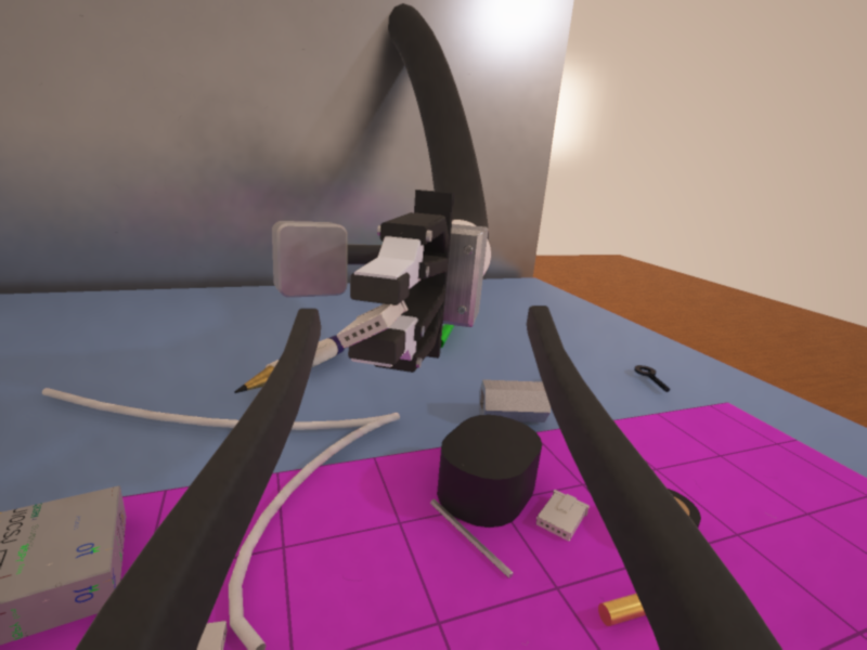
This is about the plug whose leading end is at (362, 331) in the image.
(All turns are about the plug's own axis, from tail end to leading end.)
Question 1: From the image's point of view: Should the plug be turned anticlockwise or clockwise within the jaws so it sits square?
Clockwise
